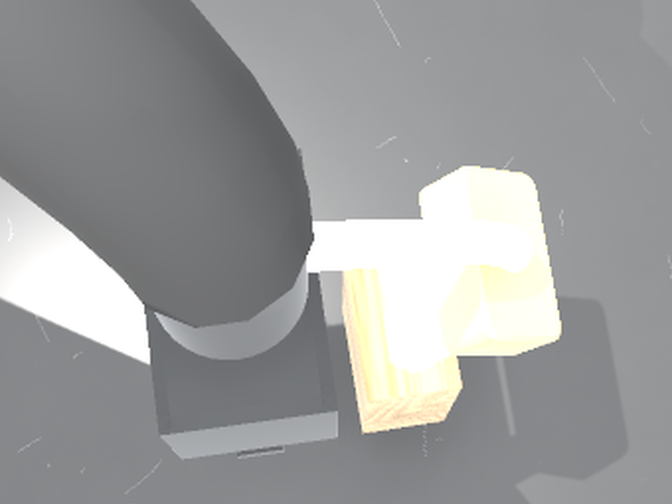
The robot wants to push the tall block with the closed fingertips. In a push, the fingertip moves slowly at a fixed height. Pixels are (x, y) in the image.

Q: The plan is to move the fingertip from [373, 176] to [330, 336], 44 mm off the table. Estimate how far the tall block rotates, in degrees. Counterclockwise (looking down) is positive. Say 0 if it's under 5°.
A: 51
